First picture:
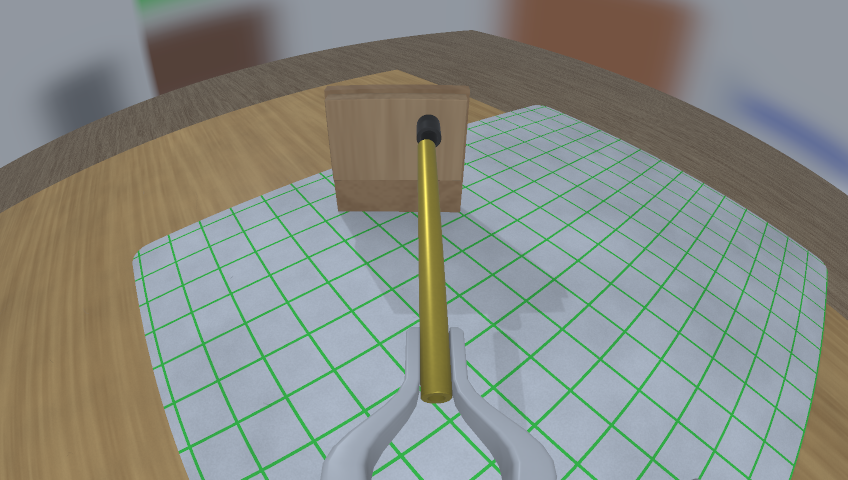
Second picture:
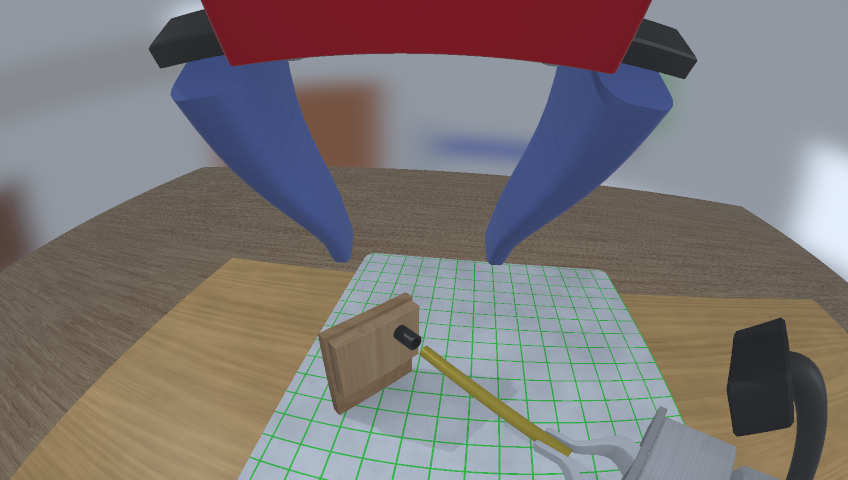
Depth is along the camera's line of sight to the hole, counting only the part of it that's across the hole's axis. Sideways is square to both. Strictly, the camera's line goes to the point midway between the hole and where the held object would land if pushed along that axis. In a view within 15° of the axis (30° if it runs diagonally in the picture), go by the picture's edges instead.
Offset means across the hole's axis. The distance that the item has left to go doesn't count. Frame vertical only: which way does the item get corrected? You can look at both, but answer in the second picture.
Toward the top

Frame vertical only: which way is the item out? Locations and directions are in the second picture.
Toward the bottom

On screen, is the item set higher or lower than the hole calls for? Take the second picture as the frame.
lower

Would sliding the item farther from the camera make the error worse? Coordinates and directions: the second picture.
No

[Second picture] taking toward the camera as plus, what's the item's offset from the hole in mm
+1.0 mm

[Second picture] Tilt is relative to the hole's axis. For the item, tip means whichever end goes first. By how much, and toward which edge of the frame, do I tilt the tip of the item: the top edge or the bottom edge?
3° toward the bottom edge

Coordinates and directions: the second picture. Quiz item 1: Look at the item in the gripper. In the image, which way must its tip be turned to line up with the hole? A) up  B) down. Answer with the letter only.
B

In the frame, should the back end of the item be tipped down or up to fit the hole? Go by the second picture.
up

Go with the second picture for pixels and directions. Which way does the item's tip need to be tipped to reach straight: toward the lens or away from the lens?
Away from the lens, by 5°.
